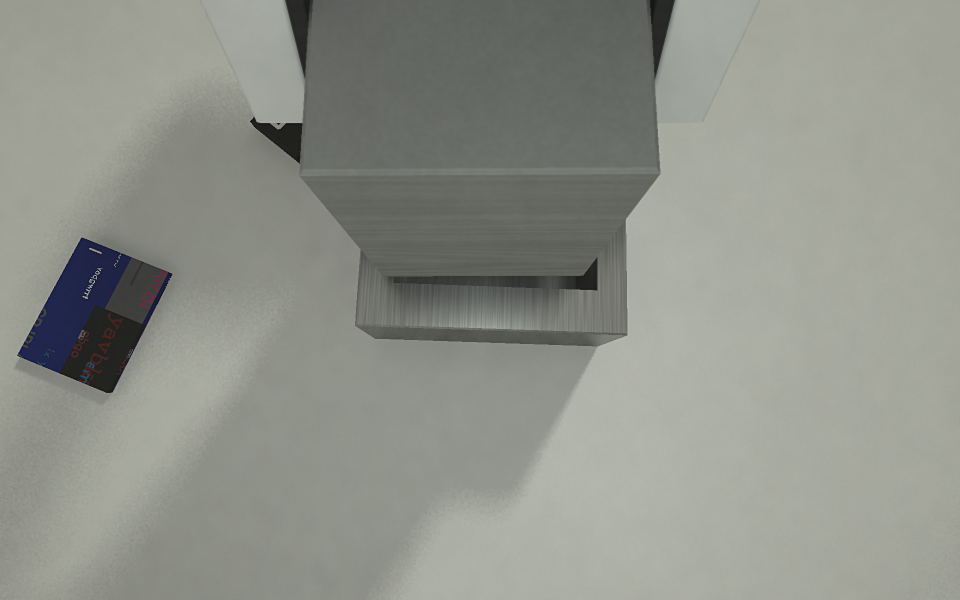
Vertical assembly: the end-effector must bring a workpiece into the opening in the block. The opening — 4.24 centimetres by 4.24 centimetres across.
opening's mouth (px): (498, 189)
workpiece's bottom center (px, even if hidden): (482, 182)
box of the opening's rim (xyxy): [393, 93, 597, 290]
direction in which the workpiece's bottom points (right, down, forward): [0.01, 0.18, 0.98]
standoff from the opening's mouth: 2.0 mm
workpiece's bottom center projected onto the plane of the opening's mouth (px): (482, 186)
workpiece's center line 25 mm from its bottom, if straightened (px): (487, 125)
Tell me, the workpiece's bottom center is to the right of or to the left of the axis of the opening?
left
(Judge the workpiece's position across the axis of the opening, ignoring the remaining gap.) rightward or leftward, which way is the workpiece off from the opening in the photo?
leftward
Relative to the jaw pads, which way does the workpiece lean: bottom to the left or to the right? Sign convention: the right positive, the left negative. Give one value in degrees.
+1
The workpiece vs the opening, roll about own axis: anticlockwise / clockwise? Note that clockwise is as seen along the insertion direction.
anticlockwise
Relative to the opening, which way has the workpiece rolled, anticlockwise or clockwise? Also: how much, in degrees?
2° anticlockwise
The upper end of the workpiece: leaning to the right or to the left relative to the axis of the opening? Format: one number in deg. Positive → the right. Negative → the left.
-2
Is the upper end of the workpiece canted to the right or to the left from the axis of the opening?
left
